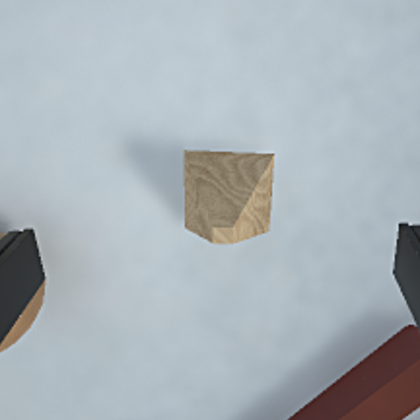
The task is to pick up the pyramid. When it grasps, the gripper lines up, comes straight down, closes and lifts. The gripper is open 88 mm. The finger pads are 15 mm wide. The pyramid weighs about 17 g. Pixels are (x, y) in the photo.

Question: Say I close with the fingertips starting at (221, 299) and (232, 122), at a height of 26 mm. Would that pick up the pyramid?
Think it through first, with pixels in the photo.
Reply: Way in: clear.
The fingers overlap it by 11 mm from their tips.
Width at the pads: 17 mm
Once gripped, the pads press on it about 25° from head-on.
Weight: about 17 g
Center of mass: (226, 203), 1 mm horizontally from the middle of where it's gripped
The pads can hold that.
Answer: Yes
